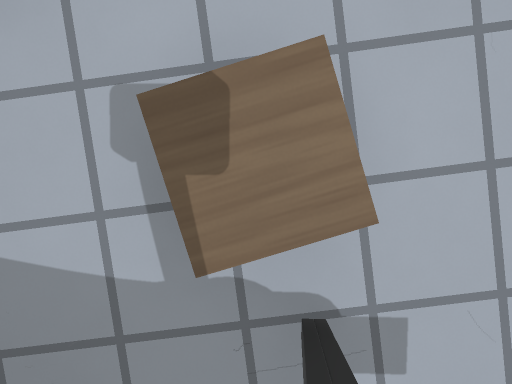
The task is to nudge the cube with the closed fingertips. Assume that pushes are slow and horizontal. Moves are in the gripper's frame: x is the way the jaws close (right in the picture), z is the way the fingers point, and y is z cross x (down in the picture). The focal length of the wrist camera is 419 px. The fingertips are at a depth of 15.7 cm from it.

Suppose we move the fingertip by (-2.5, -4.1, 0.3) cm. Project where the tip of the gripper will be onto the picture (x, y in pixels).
(247, 217)

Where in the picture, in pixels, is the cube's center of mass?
(259, 159)

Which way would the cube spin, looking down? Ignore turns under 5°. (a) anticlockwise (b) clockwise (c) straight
b

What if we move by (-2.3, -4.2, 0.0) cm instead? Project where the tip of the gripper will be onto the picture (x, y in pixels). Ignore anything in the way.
(253, 216)

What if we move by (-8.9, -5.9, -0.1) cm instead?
(65, 165)
